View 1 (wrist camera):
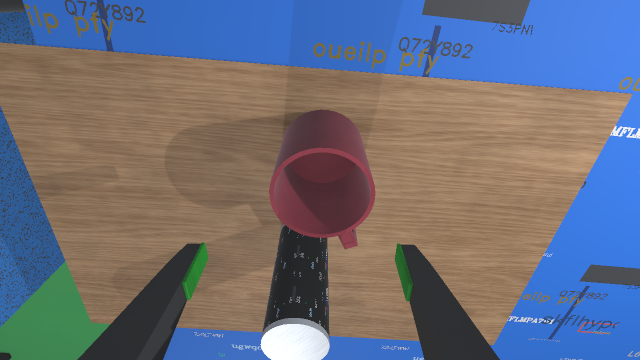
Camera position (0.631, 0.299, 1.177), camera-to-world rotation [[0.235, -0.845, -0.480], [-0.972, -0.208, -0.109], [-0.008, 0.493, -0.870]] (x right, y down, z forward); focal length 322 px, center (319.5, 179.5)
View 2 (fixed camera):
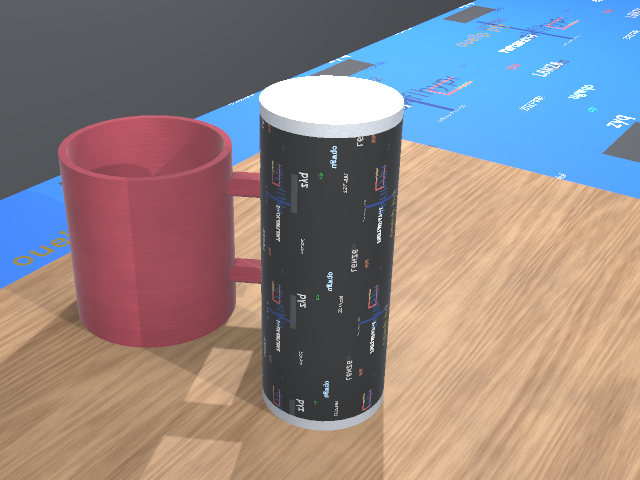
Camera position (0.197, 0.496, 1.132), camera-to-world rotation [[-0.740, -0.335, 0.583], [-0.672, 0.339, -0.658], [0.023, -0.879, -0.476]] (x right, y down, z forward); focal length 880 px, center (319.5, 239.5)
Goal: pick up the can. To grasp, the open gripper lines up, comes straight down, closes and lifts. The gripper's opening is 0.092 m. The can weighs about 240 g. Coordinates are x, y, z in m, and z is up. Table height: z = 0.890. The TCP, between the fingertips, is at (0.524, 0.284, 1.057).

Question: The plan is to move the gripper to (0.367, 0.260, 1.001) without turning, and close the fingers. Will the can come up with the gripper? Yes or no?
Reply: No
